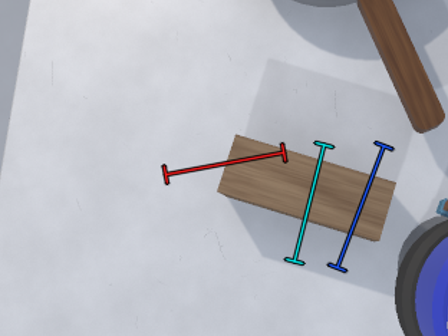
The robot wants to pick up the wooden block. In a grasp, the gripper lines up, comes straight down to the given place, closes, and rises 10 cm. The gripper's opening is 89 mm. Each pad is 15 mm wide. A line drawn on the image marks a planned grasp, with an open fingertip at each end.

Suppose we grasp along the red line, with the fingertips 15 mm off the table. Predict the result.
A finger hits the wooden block on the way in.
